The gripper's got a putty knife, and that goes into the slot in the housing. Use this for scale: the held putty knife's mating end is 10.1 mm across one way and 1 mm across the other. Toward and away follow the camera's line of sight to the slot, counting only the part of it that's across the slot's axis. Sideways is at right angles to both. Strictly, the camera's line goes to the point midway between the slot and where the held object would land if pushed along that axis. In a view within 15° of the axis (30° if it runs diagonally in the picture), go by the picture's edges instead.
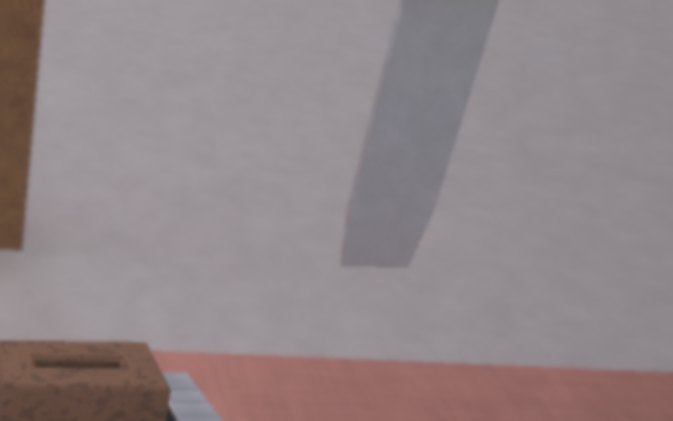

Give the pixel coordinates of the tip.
(373, 266)

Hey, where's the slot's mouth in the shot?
(78, 361)

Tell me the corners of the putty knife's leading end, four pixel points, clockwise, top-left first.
(340, 264), (405, 266), (408, 267), (341, 266)

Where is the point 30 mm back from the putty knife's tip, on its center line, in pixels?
(442, 23)

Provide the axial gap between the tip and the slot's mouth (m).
0.011 m

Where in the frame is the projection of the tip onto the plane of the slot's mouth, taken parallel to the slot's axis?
(350, 341)

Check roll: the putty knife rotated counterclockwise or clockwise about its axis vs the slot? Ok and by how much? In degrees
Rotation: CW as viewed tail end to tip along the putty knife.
clockwise, 3 degrees

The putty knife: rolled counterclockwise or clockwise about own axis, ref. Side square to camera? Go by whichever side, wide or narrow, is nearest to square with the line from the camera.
counterclockwise

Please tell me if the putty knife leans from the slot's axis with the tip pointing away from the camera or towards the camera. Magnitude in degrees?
towards, 1 degree

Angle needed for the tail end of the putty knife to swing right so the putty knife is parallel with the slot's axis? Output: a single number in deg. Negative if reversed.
+1

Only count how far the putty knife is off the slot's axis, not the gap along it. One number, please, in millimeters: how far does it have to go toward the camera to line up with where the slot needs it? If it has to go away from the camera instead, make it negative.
+22 mm
